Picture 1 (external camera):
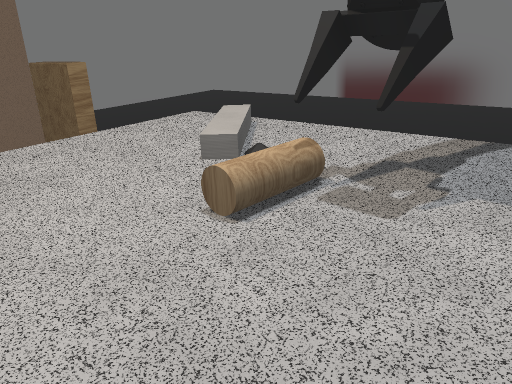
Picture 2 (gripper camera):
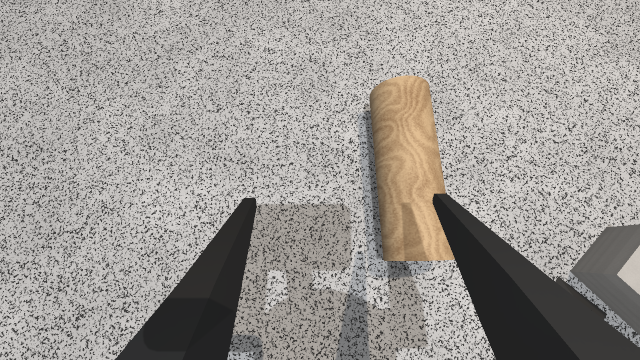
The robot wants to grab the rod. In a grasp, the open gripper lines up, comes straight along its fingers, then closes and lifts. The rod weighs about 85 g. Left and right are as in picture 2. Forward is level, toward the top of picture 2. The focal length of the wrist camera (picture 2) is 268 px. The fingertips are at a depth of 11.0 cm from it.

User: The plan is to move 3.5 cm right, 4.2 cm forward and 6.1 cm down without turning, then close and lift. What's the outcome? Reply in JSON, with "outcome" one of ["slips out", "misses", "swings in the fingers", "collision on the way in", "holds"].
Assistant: {"outcome": "holds"}

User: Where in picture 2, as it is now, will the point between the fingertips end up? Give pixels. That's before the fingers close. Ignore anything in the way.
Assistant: [388, 155]

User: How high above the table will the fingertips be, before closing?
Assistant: 1.6 cm
